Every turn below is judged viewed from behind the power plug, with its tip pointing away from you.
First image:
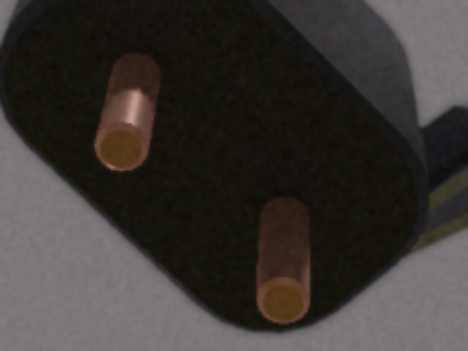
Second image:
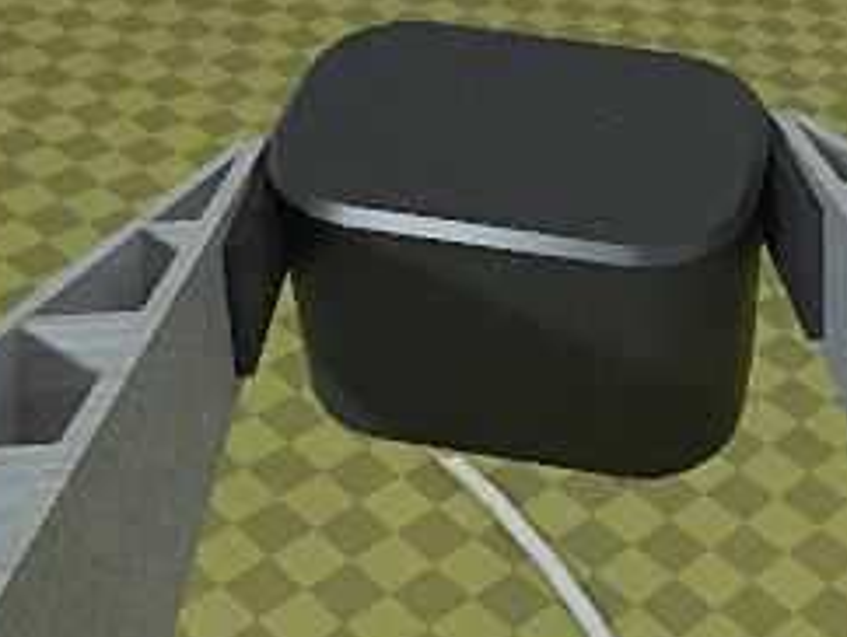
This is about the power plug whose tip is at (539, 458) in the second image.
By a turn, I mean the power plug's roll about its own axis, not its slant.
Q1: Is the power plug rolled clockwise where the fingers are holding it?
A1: Yes
